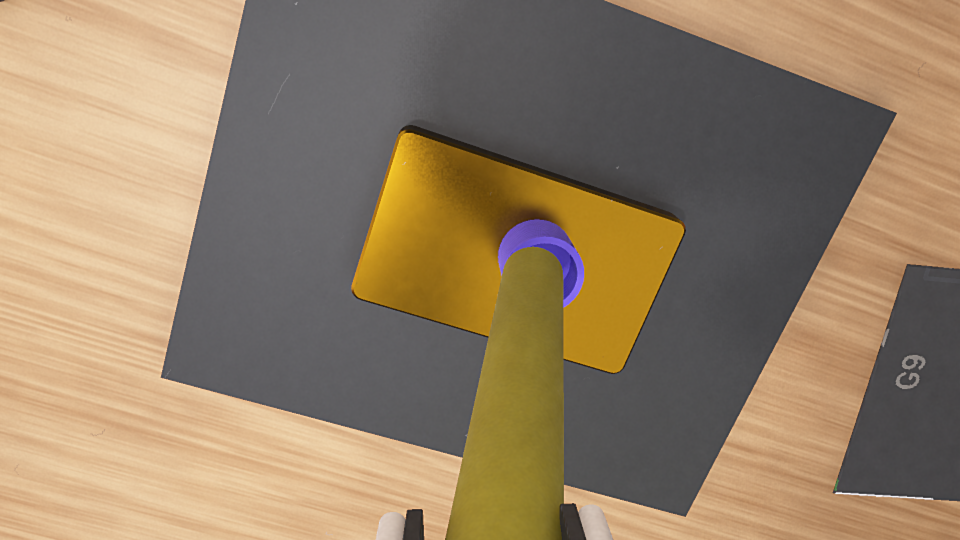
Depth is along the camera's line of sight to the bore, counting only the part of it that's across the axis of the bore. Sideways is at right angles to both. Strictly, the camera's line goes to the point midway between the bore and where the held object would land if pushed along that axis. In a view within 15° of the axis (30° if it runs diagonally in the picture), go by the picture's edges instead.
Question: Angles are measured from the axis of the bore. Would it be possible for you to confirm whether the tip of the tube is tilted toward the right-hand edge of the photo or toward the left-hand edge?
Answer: It is tilted toward the right-hand edge.
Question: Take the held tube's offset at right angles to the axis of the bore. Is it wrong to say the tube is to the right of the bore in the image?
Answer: Yes
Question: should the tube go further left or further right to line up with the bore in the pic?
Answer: further right
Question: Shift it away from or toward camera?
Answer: Away
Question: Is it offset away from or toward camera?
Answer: Toward
